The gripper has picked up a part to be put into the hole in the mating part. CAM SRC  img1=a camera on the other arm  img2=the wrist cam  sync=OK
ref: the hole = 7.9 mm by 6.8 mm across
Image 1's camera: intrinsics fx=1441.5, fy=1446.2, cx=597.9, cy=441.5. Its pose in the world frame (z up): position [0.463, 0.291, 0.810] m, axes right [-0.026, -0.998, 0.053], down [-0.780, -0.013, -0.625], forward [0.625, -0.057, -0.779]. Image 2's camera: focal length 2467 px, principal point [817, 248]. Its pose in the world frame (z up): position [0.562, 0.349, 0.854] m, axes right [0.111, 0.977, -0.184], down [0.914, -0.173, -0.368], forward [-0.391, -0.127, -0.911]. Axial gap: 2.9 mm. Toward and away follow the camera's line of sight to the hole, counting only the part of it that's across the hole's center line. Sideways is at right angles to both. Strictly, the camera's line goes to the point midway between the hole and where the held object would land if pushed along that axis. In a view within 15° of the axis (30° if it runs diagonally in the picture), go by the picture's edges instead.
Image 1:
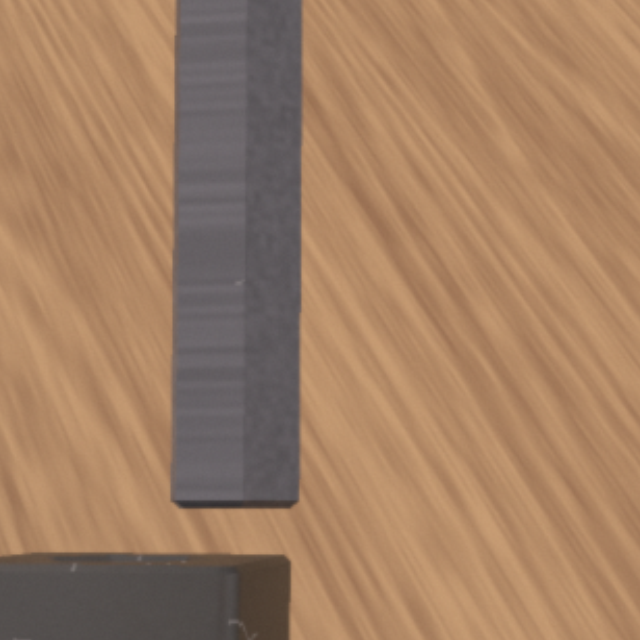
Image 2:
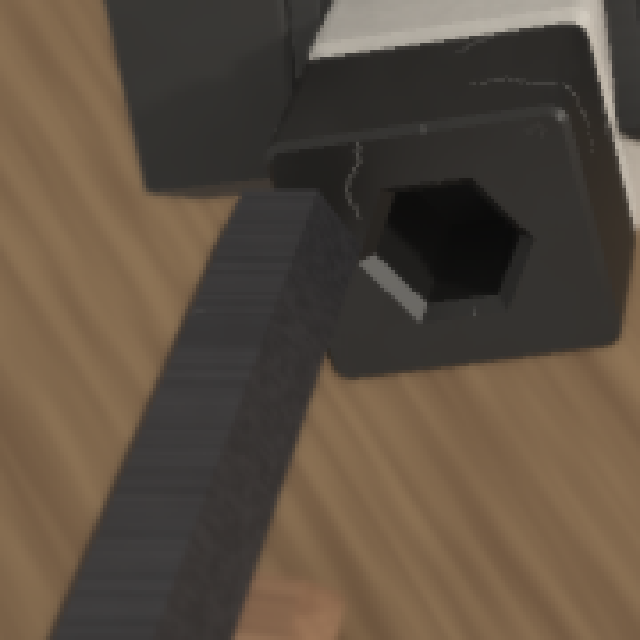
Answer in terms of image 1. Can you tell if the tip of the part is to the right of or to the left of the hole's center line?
right

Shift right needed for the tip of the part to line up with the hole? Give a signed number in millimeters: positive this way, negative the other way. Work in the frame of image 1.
-5.7

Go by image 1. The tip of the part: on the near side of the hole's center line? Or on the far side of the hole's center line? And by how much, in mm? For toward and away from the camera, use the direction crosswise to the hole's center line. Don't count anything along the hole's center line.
5.2 mm to the near side

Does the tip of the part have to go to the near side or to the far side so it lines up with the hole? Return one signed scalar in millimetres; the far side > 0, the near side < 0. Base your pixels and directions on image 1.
5.2

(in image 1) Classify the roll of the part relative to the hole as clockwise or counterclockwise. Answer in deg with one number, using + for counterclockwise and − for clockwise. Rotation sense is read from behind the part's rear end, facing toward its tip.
-10

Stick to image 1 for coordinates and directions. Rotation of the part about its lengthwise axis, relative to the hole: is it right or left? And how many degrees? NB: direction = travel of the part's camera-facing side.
10° left

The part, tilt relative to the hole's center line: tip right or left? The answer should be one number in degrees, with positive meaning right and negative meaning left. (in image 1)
1
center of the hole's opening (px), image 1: [127, 558]
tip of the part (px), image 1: [234, 508]
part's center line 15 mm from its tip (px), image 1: [236, 236]
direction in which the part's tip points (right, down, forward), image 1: [0.00, 1.00, -0.04]
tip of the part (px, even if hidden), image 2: [288, 241]
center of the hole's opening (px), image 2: [445, 251]
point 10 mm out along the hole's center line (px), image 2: [414, 356]
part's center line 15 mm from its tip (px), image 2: [225, 409]
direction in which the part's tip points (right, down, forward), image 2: [0.01, -0.51, 0.86]
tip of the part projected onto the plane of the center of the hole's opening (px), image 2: [300, 212]
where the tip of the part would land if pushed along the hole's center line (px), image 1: [233, 562]
